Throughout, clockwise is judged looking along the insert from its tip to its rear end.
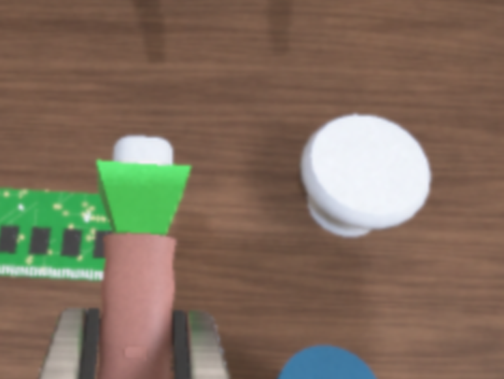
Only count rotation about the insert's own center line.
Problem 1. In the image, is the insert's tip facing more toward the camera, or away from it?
away
